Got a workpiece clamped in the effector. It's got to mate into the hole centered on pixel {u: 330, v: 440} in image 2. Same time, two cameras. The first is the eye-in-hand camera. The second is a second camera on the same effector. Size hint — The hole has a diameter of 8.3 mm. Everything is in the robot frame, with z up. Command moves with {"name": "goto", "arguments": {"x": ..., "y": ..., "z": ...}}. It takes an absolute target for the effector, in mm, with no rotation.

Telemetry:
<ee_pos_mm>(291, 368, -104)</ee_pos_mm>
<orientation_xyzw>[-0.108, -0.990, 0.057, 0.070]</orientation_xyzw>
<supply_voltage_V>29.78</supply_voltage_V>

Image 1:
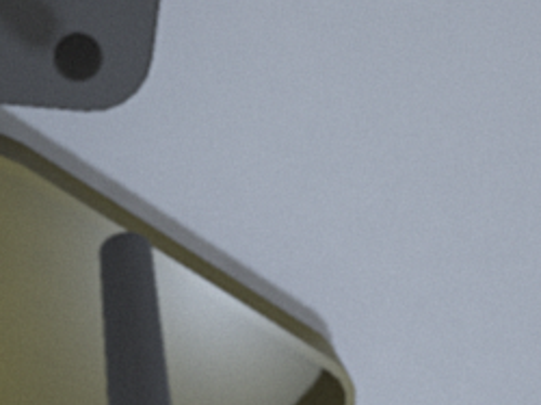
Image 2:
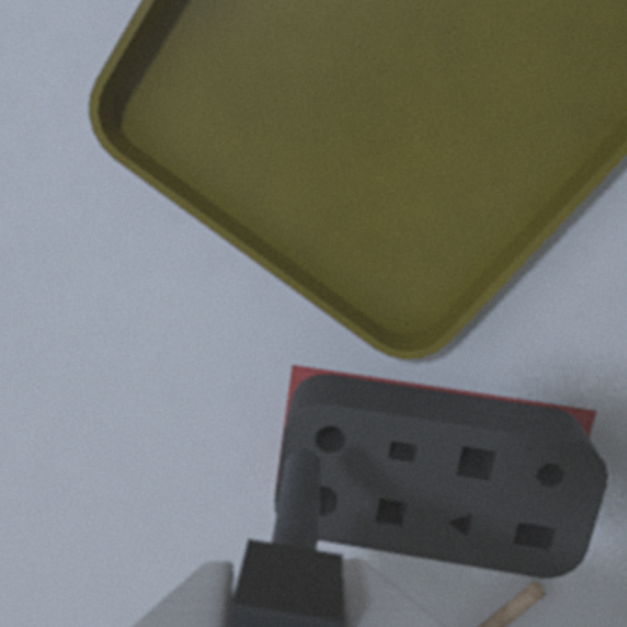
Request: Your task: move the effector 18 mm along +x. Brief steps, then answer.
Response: Now at (291, 368, -104)
Move by (18, 0, 0)
x: 291 + 18 = 309
y: 368 + 0 = 368
z: -104 + 0 = -104
Answer: {"name": "goto", "arguments": {"x": 309, "y": 368, "z": -104}}
